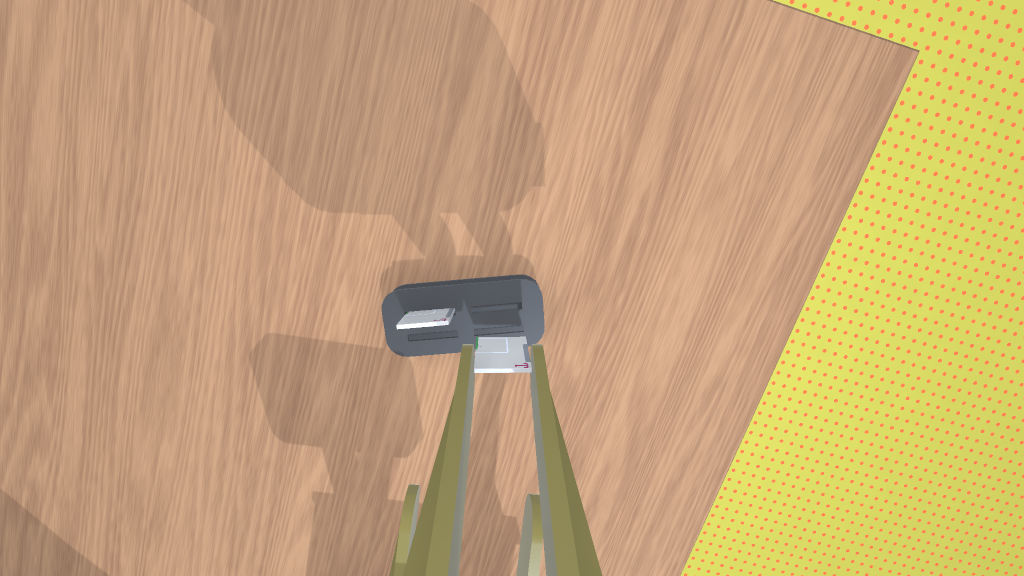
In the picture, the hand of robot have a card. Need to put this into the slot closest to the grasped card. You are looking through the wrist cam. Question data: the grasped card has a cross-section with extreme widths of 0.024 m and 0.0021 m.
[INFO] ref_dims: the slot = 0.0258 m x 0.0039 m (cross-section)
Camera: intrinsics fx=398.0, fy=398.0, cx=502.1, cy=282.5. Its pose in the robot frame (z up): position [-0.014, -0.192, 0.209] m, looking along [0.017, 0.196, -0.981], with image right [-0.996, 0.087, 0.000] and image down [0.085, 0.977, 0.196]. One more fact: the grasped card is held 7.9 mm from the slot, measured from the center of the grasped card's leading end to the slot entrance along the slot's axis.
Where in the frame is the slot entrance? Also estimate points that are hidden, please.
(498, 330)

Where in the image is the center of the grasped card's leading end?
(501, 338)

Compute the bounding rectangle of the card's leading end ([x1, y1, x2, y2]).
[476, 336, 525, 340]

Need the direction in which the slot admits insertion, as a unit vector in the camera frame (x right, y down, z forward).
[0.00, -0.20, 0.98]

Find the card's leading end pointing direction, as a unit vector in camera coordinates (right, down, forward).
[-0.02, -0.28, 0.96]

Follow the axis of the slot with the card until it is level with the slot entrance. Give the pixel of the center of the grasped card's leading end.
(501, 333)

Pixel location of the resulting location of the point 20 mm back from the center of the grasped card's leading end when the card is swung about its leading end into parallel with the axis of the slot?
(501, 353)

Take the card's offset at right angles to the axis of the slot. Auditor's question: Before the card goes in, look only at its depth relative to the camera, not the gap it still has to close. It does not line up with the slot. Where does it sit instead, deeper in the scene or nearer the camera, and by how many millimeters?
Deeper in the scene, 2 mm

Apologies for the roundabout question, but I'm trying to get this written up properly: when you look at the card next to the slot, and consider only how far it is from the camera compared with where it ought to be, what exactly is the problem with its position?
It's too far from the camera

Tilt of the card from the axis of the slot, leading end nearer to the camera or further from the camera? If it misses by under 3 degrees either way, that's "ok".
nearer

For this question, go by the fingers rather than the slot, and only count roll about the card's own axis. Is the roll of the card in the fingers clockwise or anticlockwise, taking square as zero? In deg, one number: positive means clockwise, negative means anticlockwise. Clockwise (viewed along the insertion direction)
0.1

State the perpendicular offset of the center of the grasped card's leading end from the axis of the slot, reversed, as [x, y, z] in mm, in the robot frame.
[1.2, -1.8, 0.0]

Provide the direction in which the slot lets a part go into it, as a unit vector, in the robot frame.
[0.00, 0.00, -1.00]

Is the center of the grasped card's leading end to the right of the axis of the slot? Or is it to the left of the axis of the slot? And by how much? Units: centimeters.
0.1 cm right

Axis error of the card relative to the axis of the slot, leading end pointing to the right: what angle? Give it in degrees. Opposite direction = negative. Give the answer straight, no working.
-1.5

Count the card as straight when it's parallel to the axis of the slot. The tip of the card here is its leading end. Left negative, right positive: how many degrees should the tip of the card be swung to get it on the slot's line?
1.5°

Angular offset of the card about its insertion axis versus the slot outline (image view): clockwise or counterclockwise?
clockwise

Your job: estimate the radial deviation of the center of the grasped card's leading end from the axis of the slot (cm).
0.2
